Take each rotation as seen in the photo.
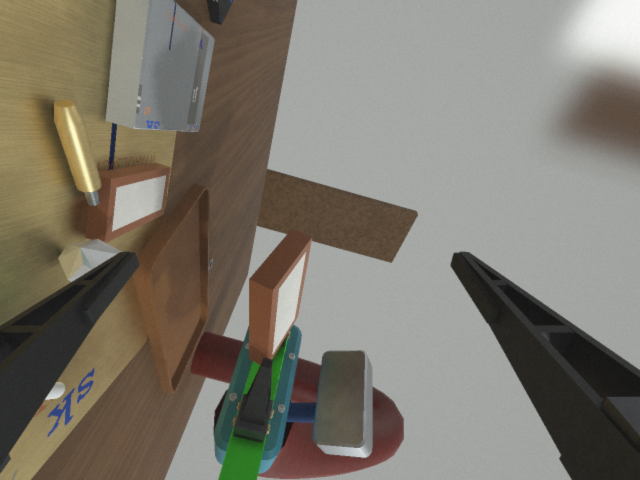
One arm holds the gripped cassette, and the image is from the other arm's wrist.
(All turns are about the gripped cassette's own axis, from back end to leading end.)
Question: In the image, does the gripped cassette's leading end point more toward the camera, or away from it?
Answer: toward

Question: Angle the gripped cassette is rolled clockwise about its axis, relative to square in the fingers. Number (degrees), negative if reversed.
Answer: 17.2
